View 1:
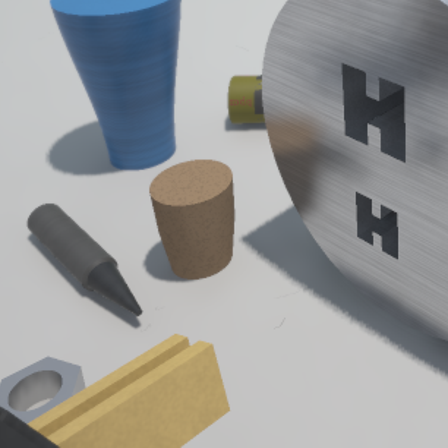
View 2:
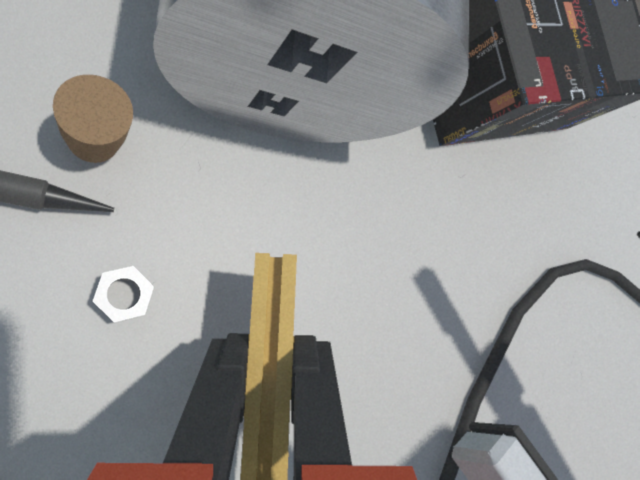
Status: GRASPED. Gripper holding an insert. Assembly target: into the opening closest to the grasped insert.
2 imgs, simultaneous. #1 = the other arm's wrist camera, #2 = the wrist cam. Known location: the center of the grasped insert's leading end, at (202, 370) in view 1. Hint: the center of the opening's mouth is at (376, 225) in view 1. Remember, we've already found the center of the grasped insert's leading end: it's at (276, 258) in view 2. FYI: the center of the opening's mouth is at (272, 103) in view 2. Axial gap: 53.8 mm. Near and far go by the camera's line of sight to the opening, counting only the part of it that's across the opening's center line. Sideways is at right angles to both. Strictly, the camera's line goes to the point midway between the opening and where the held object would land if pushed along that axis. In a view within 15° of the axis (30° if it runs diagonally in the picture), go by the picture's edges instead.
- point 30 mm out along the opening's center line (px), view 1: (282, 295)
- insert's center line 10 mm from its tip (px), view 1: (153, 404)
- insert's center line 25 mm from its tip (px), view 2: (272, 336)
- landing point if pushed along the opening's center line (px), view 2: (290, 105)
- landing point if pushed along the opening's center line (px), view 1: (393, 226)
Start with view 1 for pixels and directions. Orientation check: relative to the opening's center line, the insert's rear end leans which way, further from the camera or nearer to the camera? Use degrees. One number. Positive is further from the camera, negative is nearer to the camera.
-4
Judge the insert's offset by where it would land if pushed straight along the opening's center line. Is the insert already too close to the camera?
Yes
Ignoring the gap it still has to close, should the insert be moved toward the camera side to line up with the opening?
No
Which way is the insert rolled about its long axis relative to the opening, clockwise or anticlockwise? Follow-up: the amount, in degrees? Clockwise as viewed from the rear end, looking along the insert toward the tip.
21° anticlockwise
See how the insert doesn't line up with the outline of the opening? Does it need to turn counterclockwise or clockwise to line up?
clockwise
